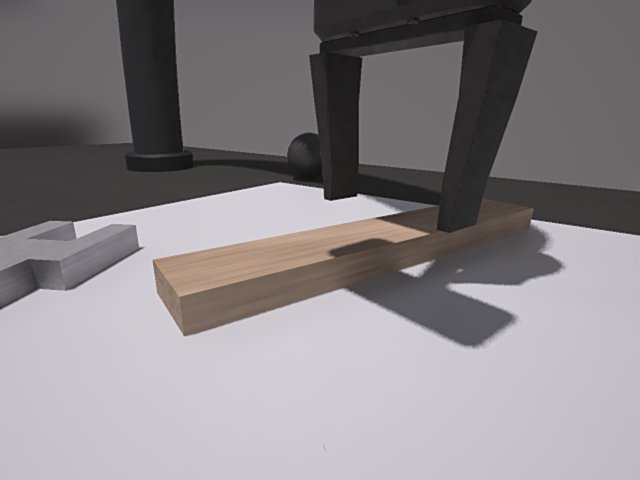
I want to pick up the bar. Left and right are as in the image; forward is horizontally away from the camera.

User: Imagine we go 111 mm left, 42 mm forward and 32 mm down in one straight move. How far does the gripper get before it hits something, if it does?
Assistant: About 40 mm
